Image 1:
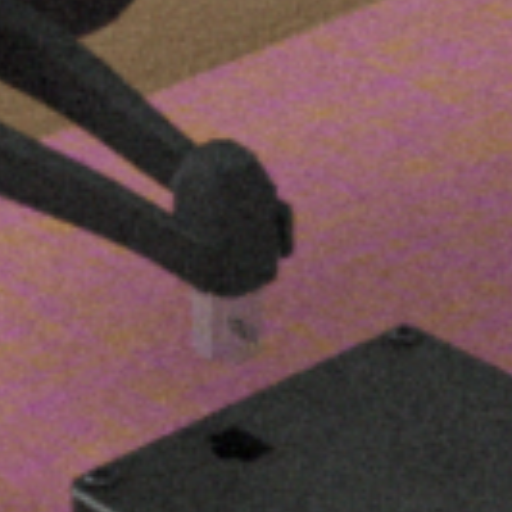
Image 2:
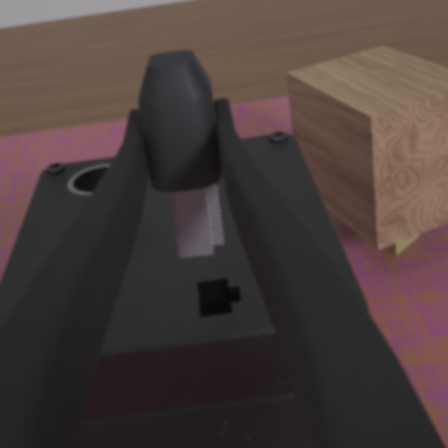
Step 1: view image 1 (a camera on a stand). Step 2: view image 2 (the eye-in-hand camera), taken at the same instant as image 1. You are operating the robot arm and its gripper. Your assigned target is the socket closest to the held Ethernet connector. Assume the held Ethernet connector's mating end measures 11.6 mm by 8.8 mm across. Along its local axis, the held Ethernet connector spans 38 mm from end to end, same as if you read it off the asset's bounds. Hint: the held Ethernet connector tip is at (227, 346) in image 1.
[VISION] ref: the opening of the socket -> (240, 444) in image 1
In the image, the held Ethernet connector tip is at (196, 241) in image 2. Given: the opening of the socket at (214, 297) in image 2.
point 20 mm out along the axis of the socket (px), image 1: (235, 344)
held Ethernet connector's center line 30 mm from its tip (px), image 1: (224, 196)
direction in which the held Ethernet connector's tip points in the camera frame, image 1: [0.06, 0.80, 0.59]
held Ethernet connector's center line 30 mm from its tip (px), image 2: (176, 99)
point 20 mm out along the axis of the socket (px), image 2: (201, 216)
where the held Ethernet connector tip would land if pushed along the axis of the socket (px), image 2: (207, 311)
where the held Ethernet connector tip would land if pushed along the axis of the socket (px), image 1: (231, 431)
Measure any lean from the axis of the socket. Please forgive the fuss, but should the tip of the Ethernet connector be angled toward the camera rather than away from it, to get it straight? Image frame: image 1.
Yes
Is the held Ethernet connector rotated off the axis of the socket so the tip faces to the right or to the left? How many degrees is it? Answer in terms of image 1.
left, 1 degree
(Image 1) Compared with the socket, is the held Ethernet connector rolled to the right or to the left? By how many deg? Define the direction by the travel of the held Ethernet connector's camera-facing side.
left, 1 degree
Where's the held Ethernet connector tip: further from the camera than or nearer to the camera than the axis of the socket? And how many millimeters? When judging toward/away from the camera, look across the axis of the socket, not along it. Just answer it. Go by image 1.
further, 4.4 mm
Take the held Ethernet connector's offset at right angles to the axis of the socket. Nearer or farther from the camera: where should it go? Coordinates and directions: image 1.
nearer
